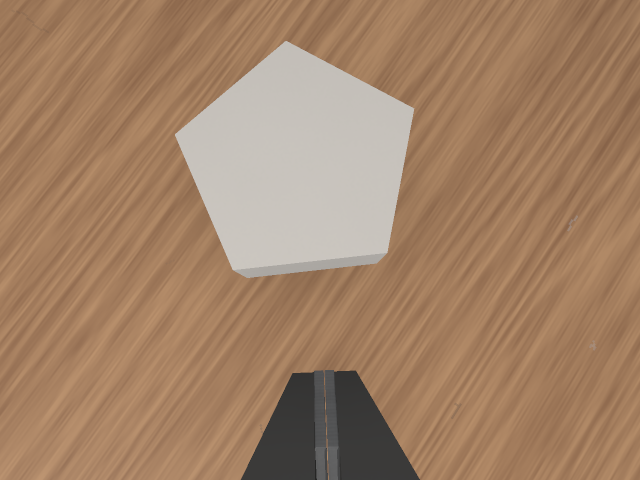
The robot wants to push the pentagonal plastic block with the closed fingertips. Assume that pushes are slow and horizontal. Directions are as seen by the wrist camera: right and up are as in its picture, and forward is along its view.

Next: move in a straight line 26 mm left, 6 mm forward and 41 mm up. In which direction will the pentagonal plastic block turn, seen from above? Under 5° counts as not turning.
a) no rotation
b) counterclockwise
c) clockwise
c
